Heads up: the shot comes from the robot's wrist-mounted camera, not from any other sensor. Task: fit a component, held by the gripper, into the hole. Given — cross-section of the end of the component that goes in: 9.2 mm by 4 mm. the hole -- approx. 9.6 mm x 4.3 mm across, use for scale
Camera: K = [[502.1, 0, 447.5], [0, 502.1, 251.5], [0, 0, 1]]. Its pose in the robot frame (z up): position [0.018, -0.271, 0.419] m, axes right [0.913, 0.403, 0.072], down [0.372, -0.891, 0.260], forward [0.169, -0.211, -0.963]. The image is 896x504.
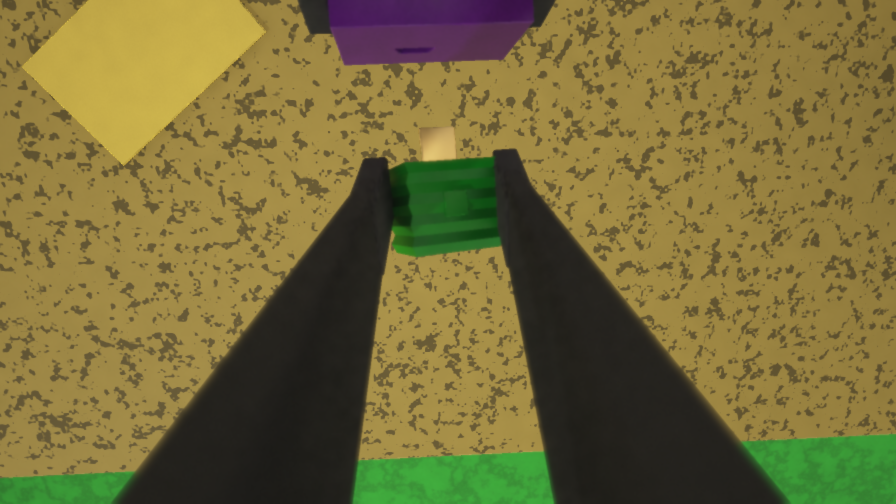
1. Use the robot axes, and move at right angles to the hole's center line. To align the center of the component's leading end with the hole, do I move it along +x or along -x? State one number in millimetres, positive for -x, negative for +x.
3.3
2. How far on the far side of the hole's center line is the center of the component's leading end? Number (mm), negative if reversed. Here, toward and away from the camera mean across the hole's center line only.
0.4
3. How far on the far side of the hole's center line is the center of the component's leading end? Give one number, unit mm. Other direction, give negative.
0.4
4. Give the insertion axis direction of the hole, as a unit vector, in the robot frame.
[-0.45, 0.88, -0.15]
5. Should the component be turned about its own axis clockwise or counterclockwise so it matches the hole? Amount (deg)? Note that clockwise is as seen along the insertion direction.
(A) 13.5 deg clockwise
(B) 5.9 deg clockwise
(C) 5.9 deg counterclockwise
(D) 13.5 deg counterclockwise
D
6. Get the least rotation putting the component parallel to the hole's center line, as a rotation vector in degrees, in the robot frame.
[2, 0, -2]
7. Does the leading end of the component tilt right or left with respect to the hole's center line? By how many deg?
left, 1.9 deg
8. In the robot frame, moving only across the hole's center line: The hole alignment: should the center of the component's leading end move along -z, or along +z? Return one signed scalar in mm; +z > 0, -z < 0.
0.3
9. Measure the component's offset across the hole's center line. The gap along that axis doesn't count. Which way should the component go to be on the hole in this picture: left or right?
left
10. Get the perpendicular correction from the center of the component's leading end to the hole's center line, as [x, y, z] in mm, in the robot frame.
[-3.3, -1.6, 0.3]
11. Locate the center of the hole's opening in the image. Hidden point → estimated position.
x=414, y=50
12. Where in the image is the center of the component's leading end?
x=434, y=128
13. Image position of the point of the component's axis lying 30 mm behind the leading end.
x=446, y=249
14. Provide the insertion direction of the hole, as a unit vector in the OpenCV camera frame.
[-0.06, -0.99, -0.11]
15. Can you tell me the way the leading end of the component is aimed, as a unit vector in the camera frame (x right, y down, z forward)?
[-0.10, -0.99, -0.09]
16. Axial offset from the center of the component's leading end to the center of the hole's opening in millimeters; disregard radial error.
18.6 mm
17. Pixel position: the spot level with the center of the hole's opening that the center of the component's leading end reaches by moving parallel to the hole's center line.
x=429, y=50
